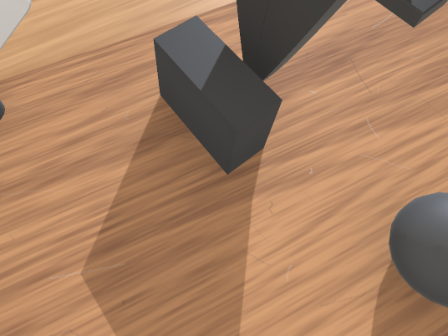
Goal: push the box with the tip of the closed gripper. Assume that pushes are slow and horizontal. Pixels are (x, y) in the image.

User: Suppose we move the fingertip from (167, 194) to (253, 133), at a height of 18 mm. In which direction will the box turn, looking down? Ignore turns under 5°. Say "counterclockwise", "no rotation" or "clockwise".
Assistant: counterclockwise
